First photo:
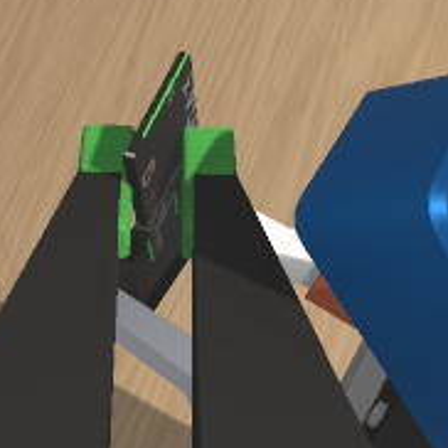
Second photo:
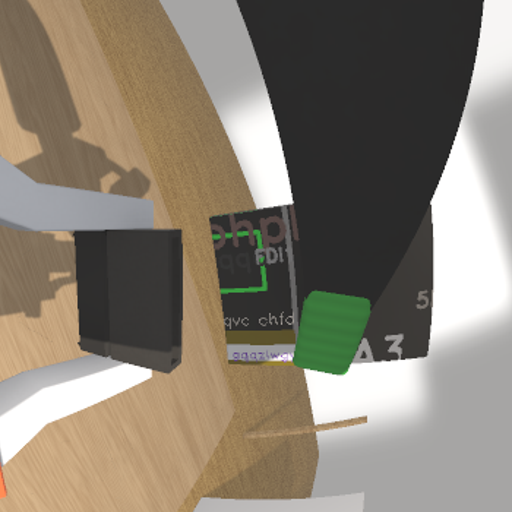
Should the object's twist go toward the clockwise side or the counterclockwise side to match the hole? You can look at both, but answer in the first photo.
clockwise
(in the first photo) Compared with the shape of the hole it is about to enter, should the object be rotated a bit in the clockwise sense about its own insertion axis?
Yes
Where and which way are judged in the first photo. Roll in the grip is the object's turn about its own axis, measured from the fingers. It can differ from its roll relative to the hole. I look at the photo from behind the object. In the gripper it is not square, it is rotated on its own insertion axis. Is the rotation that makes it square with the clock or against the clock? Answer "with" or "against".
against
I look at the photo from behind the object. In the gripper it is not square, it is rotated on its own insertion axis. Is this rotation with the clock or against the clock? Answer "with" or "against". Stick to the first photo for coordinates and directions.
with
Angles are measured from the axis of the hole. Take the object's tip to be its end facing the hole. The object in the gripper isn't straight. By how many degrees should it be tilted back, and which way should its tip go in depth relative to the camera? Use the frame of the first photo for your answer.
6°, tip toward the camera
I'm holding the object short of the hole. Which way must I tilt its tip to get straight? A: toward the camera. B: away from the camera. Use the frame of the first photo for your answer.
A
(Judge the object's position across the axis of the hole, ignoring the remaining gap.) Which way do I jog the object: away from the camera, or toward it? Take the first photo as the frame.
away
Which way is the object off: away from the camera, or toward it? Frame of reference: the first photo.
toward
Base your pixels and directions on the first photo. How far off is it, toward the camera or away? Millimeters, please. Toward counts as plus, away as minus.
+8 mm
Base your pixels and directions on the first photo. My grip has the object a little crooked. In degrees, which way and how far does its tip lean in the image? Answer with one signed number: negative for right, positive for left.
-4°
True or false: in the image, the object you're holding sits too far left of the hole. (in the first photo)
False
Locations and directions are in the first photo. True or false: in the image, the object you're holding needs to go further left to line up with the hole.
True
